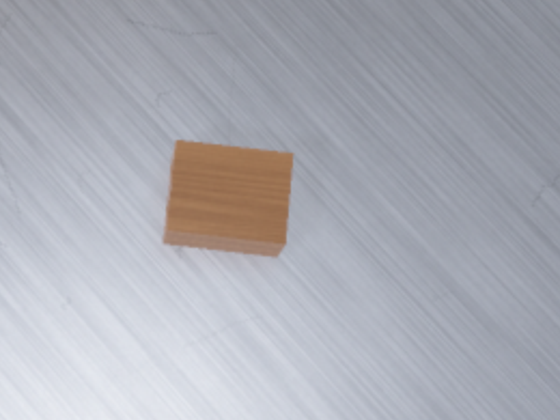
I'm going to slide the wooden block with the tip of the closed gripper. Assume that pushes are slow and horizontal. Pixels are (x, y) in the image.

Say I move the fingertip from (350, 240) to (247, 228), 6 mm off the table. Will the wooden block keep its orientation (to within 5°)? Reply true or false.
false

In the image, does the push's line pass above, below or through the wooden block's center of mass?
Below it
